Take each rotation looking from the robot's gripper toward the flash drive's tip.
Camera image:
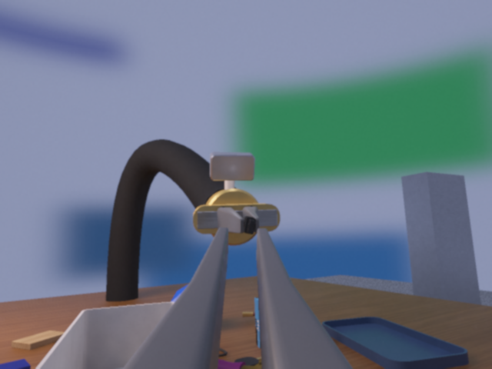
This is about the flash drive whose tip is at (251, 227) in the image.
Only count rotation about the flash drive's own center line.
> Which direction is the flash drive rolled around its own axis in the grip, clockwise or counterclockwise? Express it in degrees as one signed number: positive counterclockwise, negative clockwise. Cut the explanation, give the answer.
12
